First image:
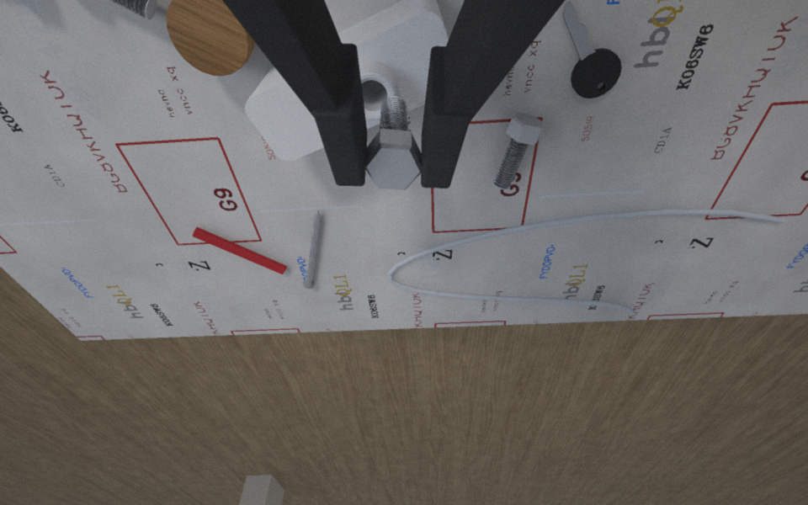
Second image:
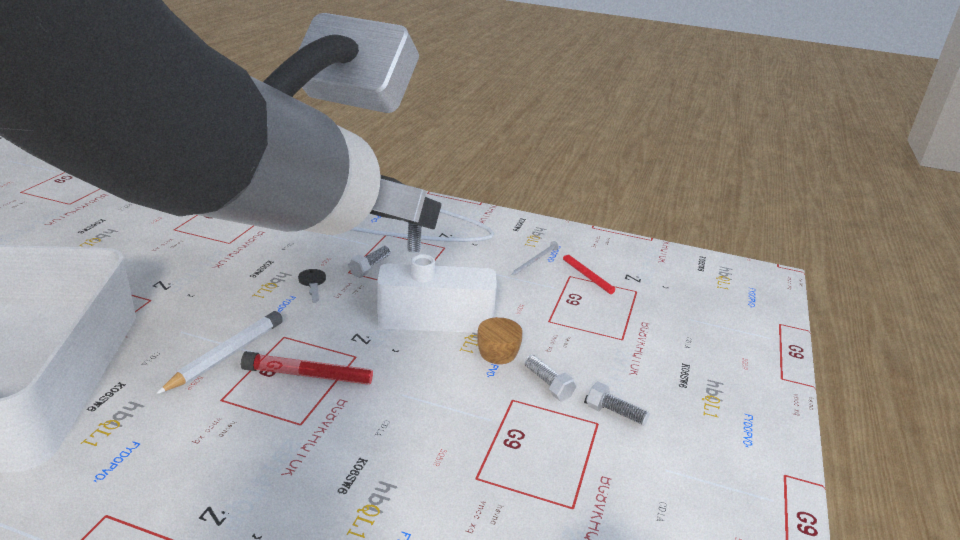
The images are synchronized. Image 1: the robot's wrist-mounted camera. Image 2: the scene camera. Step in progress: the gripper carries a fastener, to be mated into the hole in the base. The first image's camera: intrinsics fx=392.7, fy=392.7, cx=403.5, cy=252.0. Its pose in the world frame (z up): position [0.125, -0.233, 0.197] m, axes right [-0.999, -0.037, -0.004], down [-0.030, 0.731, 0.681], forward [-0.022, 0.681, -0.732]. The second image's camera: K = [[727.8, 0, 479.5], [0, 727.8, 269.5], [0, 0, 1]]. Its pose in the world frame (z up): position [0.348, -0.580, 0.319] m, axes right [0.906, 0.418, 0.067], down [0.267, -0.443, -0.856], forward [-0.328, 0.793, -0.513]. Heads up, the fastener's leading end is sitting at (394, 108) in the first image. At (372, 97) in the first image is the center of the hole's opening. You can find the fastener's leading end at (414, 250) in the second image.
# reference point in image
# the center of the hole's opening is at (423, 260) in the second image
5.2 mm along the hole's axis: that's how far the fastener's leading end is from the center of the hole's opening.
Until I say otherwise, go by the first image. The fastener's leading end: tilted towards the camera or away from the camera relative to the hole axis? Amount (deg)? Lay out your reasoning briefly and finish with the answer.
If it were straight, the fastener would be seen about 23° from end-on
It's seen about 26° from end-on
Its back end leans 26 - 23 = 3° away from the camera, so its leading end points towards the camera
So: Towards, 3°
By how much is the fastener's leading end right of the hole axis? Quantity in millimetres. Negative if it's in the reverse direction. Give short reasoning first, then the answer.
Leading end at (394, 108), hole at (372, 97)
Gap along the axis ≈ 5.2 mm
Pushed straight in, it lands at (394, 102)
Its miss has a component of 23.0 px right
Scale that way ≈ 2.71 px/mm
Offset = 23.0 / 2.71 = 8.5 mm
So: 8.5
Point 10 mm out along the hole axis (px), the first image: (370, 108)
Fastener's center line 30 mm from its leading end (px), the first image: (393, 152)
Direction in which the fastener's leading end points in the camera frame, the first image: [-0.01, -0.72, 0.70]
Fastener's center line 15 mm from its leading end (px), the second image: (414, 231)
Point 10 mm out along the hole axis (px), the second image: (423, 248)
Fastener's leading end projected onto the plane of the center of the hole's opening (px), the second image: (413, 256)
